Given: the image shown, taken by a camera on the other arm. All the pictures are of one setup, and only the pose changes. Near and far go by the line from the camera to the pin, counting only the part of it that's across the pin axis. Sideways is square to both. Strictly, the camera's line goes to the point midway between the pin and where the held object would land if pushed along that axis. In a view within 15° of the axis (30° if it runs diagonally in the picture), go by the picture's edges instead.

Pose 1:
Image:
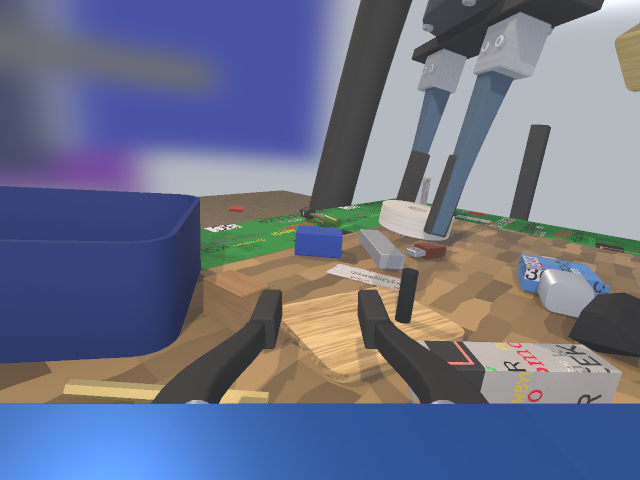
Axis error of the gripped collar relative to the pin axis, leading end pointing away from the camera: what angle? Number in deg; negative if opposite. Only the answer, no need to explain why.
1.3
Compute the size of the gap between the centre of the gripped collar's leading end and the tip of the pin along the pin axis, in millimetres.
21.7 mm

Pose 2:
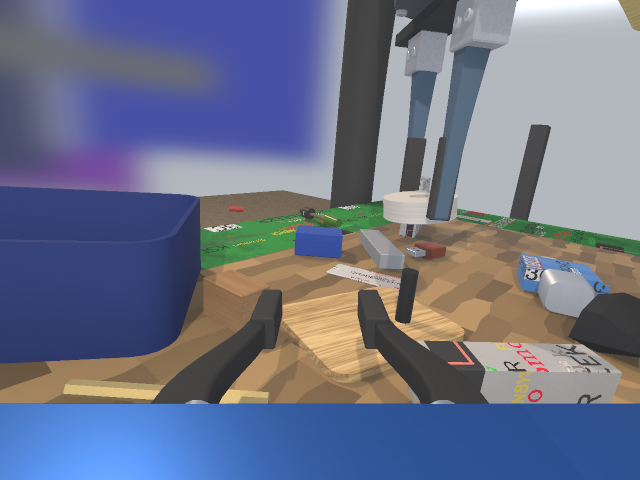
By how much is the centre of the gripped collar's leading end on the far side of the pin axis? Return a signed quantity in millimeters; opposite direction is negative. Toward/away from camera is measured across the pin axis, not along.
-0.1
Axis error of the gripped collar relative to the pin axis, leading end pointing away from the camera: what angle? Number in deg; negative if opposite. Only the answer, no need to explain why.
2.8
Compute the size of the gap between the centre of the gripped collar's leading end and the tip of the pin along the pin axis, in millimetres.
28.0 mm

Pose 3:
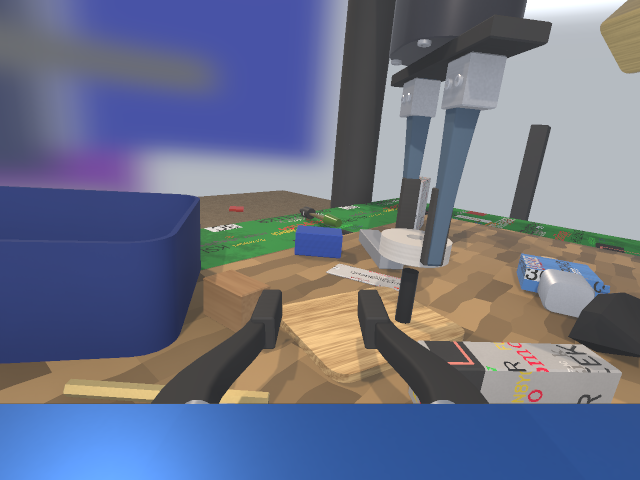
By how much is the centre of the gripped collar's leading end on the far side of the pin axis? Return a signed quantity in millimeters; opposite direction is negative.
0.0
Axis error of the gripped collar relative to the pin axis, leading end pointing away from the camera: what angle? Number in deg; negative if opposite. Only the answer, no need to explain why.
0.0
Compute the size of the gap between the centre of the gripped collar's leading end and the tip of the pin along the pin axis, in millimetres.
7.9 mm

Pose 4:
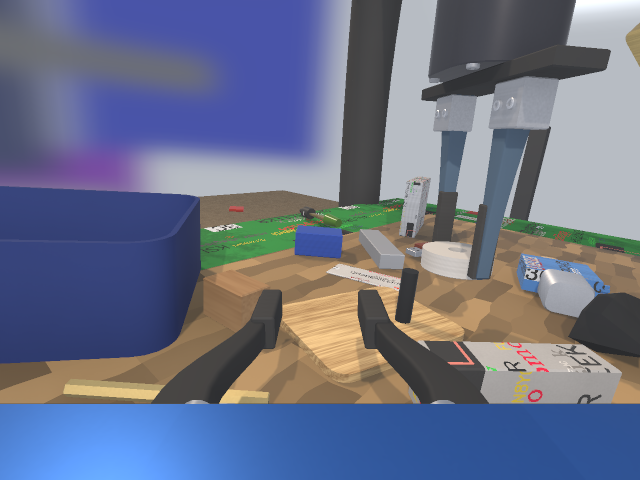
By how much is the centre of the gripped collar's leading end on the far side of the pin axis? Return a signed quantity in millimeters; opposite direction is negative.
9.8
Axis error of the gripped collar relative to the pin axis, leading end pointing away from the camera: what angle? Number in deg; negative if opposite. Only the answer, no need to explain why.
-0.9
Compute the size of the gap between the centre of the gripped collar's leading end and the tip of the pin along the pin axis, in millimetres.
2.6 mm

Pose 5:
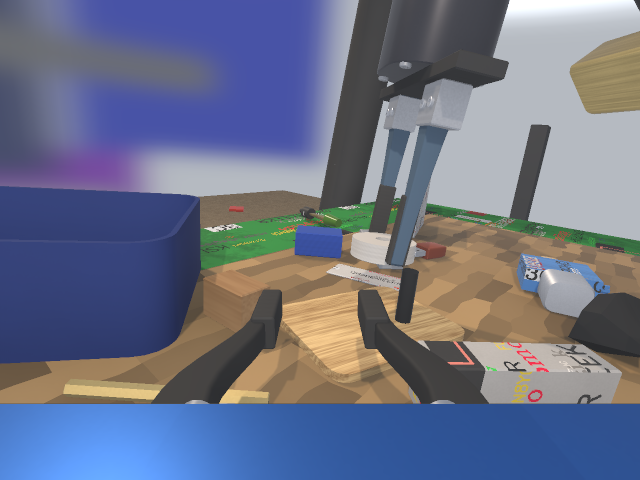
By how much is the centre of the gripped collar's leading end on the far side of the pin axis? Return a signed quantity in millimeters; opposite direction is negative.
10.4
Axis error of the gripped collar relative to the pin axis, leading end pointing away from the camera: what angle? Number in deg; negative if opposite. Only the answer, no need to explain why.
-3.1
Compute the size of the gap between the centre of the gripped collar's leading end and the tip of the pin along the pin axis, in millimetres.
1.8 mm

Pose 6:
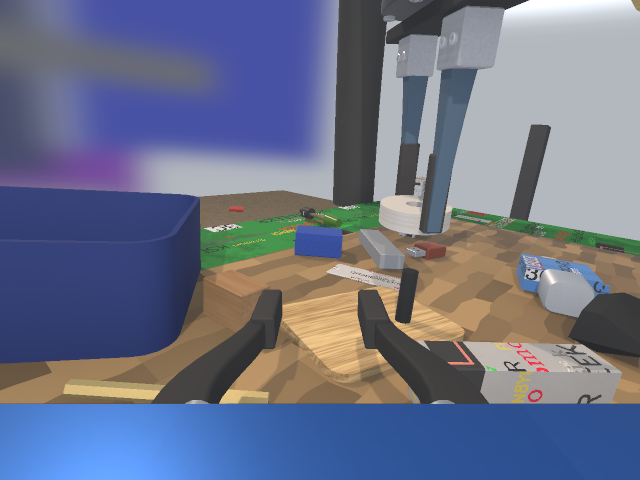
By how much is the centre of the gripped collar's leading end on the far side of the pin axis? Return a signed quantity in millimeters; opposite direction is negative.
3.2
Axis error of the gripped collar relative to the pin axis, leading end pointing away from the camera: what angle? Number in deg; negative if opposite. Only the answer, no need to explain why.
7.0
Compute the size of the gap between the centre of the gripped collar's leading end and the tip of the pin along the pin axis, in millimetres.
23.6 mm

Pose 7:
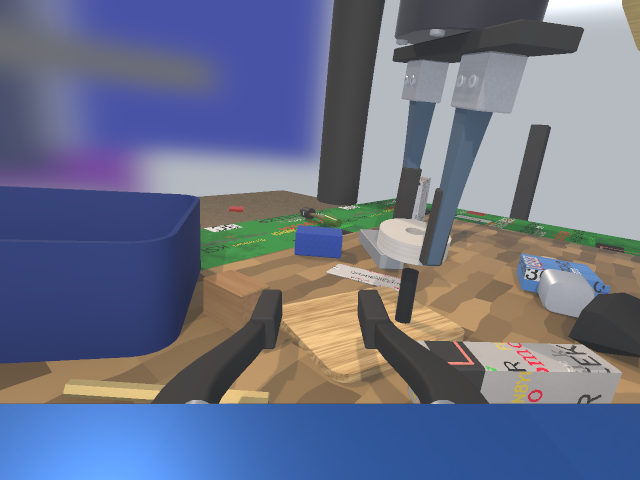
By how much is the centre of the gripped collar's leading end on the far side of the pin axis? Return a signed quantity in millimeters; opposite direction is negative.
-0.9
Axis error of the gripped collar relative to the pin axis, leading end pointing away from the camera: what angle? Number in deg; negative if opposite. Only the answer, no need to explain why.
7.9
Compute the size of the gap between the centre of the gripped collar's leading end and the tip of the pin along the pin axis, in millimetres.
11.3 mm

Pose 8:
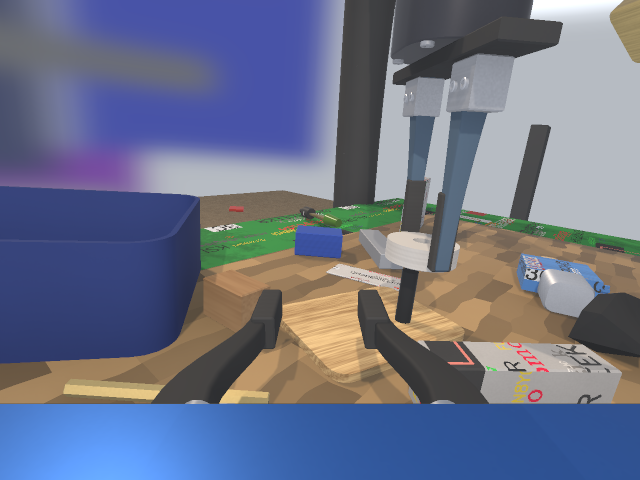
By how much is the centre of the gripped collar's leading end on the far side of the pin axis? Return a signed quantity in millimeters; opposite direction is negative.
-2.6
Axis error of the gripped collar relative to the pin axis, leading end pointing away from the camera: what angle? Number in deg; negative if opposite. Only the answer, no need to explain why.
0.0
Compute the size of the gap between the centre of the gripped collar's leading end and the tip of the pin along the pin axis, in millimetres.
7.2 mm
